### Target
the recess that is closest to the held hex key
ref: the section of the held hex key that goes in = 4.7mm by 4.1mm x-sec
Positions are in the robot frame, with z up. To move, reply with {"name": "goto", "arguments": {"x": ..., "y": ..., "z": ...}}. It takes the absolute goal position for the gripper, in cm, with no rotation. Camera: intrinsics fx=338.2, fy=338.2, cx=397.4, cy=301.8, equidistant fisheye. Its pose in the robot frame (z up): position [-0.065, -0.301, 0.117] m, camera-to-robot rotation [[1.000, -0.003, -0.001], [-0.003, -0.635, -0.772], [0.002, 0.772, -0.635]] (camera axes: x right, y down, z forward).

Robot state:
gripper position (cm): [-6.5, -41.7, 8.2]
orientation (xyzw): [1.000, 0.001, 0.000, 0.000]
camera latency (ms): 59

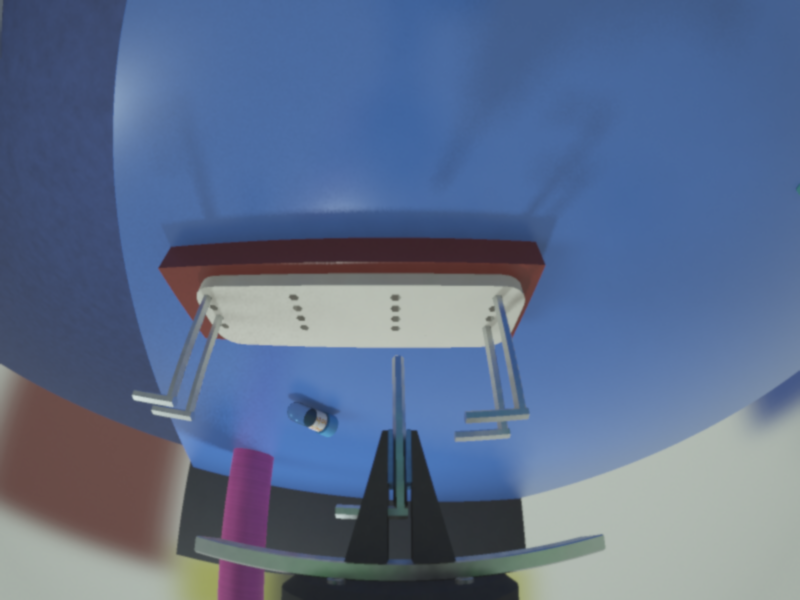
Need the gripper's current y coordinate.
-41.7 cm
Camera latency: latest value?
59 ms
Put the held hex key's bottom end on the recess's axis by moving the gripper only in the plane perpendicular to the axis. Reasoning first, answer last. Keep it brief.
Now at [-6.5, -41.7, 8.2]
Move by [-0.1, -0.2, 0.0]
x: -6.5 - 0.1 = -6.6
y: -41.7 - 0.2 = -41.9
z: 8.2 + 0.0 = 8.2
Final answer: {"name": "goto", "arguments": {"x": -6.6, "y": -41.9, "z": 8.2}}
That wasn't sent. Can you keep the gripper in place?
{"name": "goto", "arguments": {"x": -6.5, "y": -41.7, "z": 8.2}}
